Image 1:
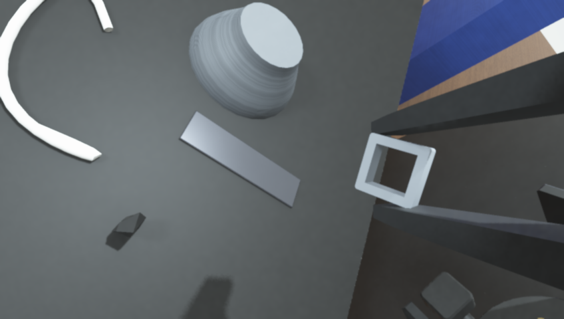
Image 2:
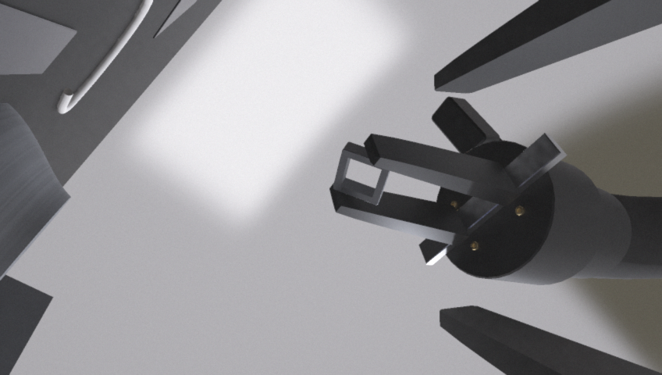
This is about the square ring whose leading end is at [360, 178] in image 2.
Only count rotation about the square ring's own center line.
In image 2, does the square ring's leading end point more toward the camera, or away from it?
toward
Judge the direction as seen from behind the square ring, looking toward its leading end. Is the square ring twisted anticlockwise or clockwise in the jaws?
clockwise
